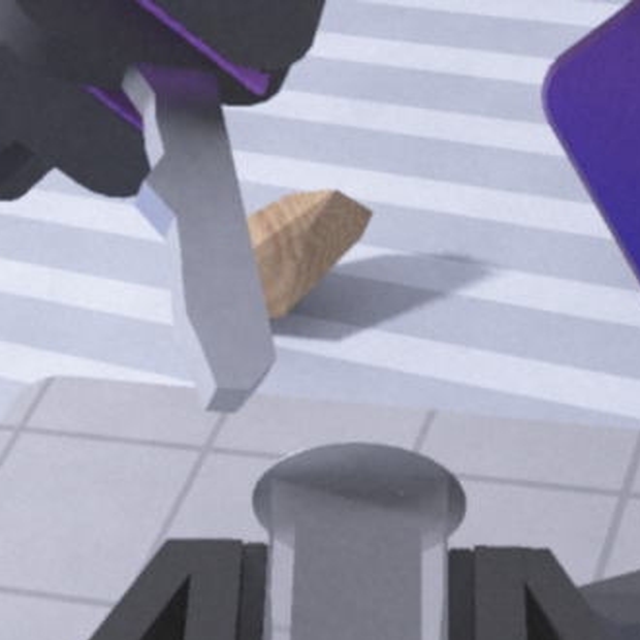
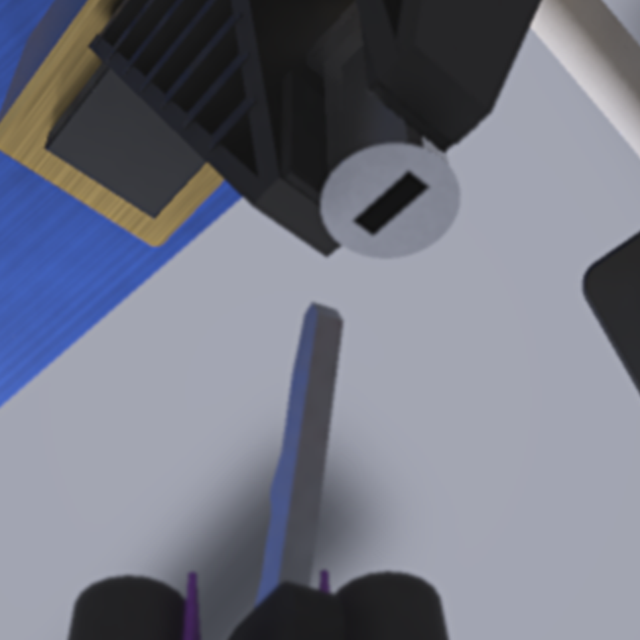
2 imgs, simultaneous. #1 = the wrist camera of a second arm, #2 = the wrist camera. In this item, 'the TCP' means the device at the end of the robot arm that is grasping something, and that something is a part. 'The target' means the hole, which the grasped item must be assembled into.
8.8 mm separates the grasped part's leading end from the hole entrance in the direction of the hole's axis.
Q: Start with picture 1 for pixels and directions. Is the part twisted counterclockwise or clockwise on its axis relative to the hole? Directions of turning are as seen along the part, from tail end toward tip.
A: Counterclockwise
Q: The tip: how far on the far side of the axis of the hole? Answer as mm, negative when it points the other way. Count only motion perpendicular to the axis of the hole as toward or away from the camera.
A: 1.7
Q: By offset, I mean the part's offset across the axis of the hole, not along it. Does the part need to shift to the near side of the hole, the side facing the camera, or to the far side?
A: near
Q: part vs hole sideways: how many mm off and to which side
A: 8.7 mm, left
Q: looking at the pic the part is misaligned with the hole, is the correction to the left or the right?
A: to the right
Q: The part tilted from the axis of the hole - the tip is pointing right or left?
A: Right
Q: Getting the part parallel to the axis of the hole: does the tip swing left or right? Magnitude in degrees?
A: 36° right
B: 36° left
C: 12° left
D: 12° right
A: C
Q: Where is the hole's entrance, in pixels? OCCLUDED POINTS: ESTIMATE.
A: (359,505)
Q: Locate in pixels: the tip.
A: (226,400)
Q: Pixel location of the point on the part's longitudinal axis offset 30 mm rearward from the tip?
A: (161,72)
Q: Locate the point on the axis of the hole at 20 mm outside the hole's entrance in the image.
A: (365,258)
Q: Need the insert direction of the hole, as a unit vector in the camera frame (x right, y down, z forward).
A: [-0.03, 0.84, -0.55]
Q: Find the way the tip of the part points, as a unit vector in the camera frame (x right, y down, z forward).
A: [0.18, 0.83, -0.53]
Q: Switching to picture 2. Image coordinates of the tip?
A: (320,311)
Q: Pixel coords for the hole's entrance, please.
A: (390,203)
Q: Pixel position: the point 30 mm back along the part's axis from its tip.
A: (275,621)
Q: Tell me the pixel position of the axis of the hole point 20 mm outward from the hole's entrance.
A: (407,353)
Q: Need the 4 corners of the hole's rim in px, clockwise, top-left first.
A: (351,220), (408,169), (430,186), (373,236)
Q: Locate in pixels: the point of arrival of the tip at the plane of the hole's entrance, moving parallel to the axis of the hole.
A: (318,252)
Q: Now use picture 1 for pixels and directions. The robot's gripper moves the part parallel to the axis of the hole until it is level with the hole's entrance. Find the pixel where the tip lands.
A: (218,513)
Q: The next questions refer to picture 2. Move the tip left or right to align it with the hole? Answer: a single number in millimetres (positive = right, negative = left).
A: 7.2
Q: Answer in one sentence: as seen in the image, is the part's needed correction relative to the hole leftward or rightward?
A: Its needed correction is rightward.
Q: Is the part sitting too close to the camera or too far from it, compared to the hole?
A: Too far
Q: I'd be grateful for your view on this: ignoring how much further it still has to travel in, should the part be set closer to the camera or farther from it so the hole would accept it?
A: closer
